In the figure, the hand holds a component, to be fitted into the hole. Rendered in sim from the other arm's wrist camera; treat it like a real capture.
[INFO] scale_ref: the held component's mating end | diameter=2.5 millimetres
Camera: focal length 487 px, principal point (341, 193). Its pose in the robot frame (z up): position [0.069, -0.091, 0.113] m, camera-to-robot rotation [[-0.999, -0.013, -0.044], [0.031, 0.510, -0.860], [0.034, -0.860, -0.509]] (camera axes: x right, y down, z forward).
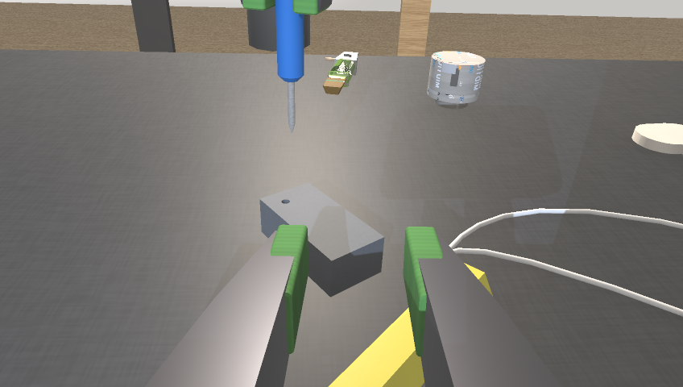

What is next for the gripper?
Move the component 3.0 mm to the left and 7.8 mm nearer to the camera. Then push it straight in.

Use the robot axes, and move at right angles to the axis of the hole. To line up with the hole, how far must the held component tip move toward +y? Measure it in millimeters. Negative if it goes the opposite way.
8.0

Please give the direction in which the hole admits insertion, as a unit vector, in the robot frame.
[0.00, 0.00, -1.00]

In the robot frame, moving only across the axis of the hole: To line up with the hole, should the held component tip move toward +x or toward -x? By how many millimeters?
2.4 mm +x

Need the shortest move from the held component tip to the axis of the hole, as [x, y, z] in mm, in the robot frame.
[2.4, 8.0, 0.0]
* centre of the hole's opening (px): (285, 201)
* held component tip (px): (291, 132)
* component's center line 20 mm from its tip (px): (290, 79)
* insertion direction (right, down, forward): [-0.03, 0.86, 0.51]
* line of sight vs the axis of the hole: 58°
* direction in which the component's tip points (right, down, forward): [-0.03, 0.86, 0.51]
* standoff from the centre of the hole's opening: 24.8 mm
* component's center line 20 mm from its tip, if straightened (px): (290, 79)
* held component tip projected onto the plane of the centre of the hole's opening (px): (293, 190)
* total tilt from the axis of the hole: 0°
